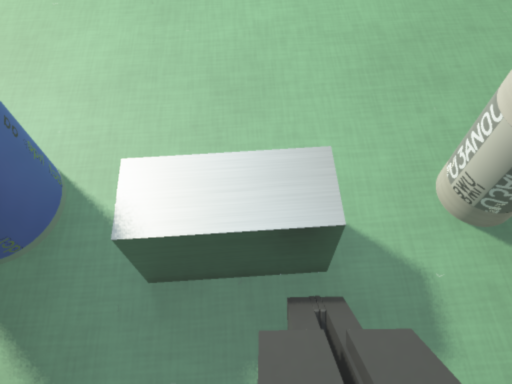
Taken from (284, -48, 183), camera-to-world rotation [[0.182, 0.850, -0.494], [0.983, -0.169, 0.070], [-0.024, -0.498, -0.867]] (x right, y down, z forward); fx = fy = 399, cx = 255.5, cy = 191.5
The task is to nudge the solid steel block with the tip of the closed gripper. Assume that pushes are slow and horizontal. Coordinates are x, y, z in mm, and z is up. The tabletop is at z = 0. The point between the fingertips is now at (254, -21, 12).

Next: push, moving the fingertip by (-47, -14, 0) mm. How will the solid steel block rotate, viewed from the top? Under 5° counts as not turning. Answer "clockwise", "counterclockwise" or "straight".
counterclockwise

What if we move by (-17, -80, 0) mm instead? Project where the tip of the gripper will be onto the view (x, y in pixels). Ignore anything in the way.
(120, 319)

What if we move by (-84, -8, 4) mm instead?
(258, 156)

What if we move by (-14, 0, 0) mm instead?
(306, 291)
